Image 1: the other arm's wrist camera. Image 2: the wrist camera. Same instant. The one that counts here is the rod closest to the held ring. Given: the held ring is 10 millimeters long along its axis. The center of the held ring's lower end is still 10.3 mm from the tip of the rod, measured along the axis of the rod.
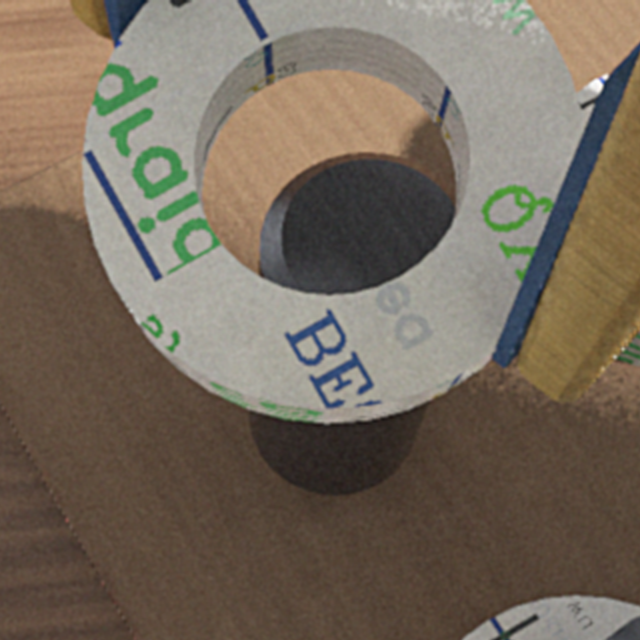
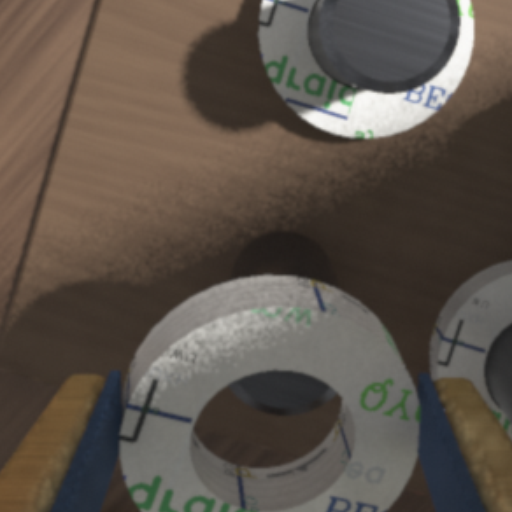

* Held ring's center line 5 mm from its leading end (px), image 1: (329,176)
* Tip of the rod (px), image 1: (372,238)
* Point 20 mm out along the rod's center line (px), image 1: (398,122)
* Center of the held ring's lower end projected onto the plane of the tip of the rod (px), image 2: (266,379)
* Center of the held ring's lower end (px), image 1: (328,193)

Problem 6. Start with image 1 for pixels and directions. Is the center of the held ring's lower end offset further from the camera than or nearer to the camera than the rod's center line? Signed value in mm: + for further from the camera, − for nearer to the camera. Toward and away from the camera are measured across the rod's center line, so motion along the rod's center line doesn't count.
-1.9

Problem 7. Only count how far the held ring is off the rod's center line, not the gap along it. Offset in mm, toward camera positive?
1.9 mm
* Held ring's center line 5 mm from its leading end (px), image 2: (269,422)

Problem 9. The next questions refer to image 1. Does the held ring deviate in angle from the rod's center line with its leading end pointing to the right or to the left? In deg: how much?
Right, 0.9°

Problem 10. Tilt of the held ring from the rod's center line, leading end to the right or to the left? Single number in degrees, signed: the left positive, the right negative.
-0.9
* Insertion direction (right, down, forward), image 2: [0.00, -0.10, 1.00]
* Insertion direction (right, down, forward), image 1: [0.02, 0.33, 0.94]
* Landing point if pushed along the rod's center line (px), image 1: (320,248)
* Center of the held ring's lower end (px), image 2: (265,402)
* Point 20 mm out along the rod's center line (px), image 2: (287,399)
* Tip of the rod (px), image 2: (285,353)

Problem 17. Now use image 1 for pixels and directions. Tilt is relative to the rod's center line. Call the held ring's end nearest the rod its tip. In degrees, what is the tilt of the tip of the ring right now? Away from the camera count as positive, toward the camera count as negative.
+14.4°

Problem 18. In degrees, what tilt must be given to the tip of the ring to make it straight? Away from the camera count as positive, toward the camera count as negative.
-14.4°

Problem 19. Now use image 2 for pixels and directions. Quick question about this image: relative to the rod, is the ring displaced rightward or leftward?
It's displaced leftward.

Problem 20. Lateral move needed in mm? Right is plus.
3.1 mm
